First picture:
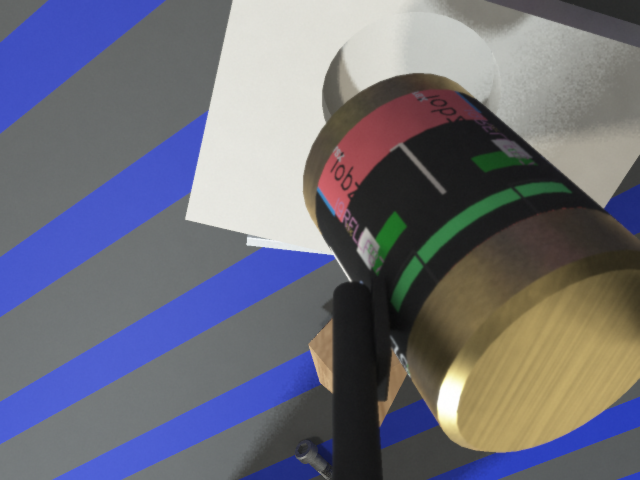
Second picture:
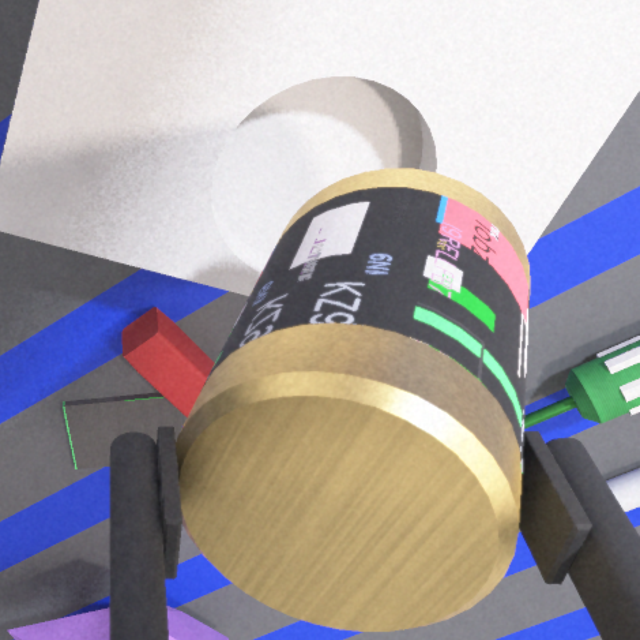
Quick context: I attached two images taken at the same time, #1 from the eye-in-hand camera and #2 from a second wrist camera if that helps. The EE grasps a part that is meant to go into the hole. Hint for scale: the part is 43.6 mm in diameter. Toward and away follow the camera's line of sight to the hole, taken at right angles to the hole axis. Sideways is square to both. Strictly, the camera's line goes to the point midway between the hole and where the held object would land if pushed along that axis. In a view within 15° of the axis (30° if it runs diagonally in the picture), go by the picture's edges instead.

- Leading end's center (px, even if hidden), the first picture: (392, 161)
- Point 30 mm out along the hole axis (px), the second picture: (354, 262)
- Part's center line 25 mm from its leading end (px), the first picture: (447, 226)
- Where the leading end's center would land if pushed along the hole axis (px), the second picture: (355, 195)
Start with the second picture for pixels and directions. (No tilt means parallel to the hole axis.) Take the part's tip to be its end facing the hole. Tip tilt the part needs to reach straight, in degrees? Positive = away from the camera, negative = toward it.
-12°
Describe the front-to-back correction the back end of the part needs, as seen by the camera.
Leaning away from the camera
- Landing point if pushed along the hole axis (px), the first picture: (383, 92)
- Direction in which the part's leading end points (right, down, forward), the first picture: [-0.36, -0.59, 0.72]
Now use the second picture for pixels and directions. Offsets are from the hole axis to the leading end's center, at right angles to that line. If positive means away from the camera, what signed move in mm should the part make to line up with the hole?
-5.2 mm
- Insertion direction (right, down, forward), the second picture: [0.01, -0.63, 0.78]
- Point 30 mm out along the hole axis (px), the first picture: (422, 161)
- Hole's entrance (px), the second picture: (322, 187)
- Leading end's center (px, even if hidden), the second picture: (395, 279)
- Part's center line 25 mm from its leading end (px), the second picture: (374, 355)
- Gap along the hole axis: 33.0 mm
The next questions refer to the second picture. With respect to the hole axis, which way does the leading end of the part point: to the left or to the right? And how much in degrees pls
18 degrees right
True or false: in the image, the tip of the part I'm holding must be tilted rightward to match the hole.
False
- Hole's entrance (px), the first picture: (410, 99)
